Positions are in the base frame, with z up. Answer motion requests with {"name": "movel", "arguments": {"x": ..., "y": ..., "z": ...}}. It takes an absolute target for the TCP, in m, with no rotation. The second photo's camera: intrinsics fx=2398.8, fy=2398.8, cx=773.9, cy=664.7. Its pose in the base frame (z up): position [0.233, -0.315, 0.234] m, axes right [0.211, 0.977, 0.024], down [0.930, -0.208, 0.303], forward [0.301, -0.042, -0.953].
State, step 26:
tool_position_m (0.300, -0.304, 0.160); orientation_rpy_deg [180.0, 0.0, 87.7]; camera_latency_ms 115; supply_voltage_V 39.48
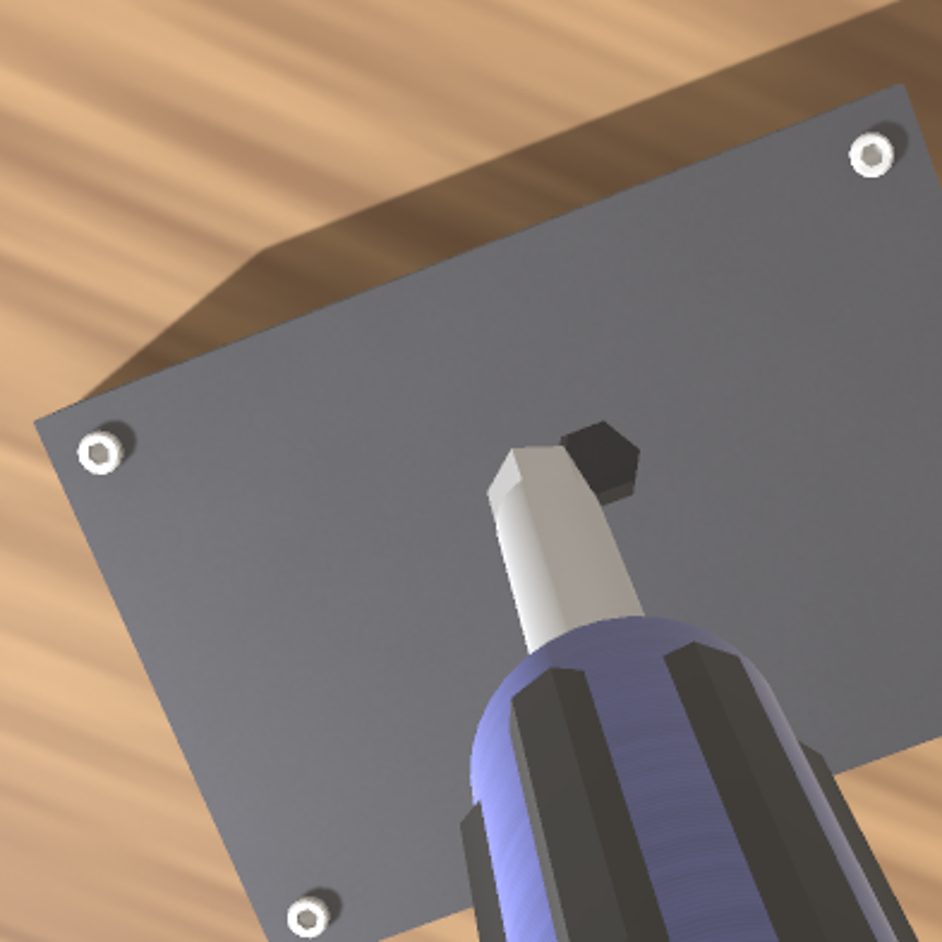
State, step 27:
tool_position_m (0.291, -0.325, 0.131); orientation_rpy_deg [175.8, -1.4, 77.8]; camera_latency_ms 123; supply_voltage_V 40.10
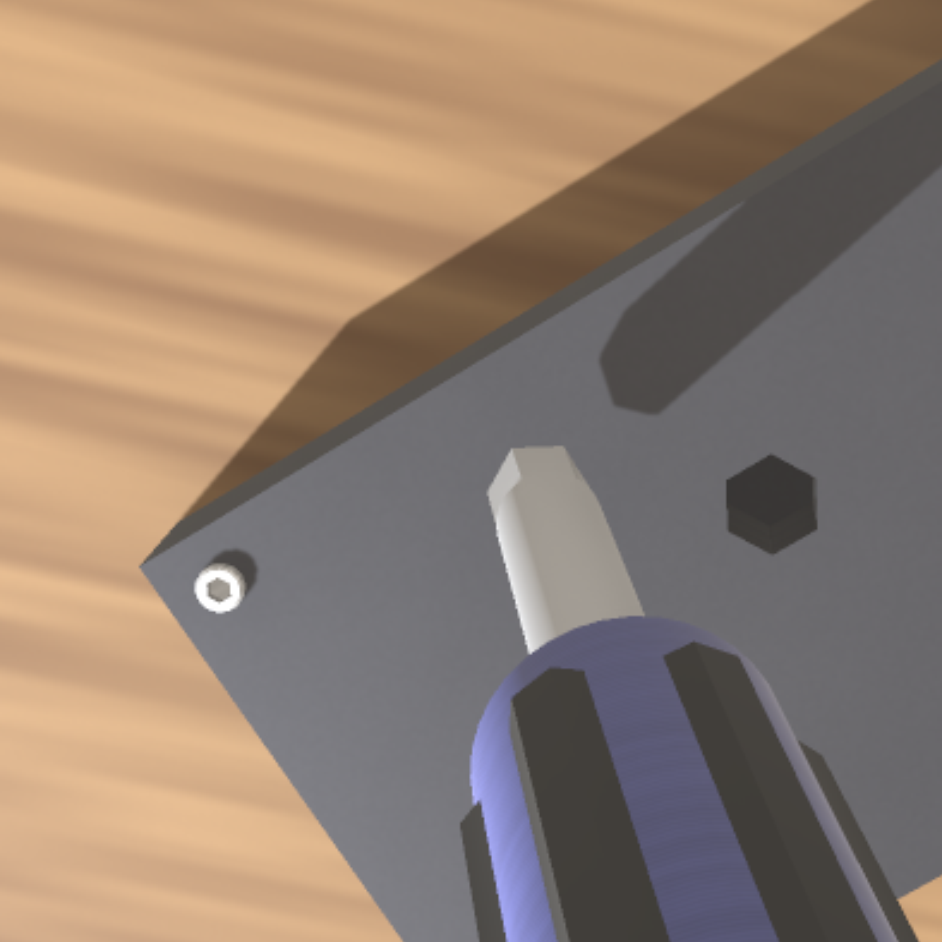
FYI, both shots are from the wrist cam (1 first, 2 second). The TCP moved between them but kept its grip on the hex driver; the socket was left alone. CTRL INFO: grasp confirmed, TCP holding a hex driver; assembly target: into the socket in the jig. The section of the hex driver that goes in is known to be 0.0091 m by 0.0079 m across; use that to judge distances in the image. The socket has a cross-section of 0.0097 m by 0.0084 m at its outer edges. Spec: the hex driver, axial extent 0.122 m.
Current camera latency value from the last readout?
123 ms

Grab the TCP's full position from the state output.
(0.291, -0.325, 0.131)

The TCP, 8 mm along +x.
{"name": "movel", "arguments": {"x": 0.299, "y": -0.325, "z": 0.131}}
